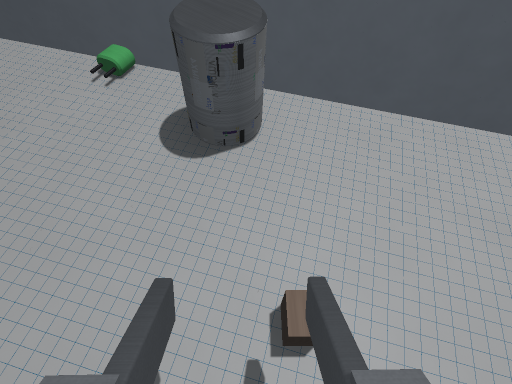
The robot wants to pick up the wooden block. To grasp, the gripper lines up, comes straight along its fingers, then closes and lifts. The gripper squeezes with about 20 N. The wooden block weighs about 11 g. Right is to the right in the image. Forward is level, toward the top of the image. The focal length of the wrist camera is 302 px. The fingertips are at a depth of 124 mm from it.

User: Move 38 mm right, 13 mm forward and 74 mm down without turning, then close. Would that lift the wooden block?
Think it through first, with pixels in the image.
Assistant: Open fingertips: (259, 311) and (343, 310)
Their height above the table: 17 mm
Way in: clear.
The fingers overlap it by 25 mm from their tips.
Width at the pads: 20 mm
Once gripped, the pads press on it head-on.
Weight: about 11 g
Center of mass: (300, 318)
The pads can hold that.
Answer: Yes.
